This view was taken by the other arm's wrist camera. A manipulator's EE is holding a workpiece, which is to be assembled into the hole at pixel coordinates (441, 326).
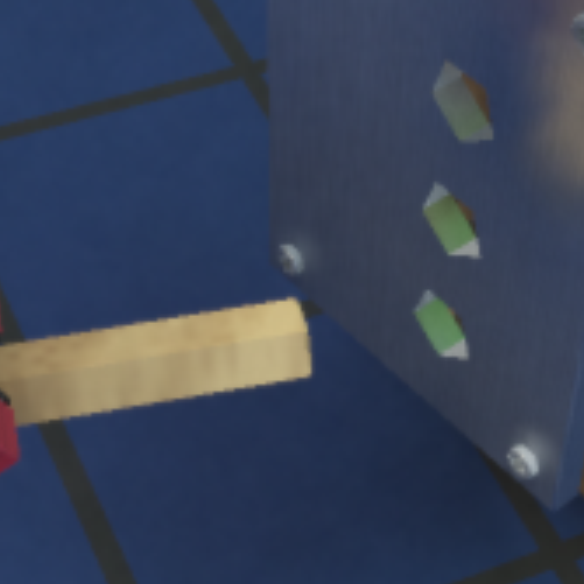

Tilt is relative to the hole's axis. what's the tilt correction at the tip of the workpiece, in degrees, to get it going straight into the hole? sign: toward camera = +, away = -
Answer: -17°
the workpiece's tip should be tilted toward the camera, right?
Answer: no
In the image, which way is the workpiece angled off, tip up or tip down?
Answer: Tip down
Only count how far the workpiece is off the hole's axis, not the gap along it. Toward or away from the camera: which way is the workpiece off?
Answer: Toward the camera
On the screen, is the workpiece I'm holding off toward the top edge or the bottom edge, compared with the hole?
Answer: top
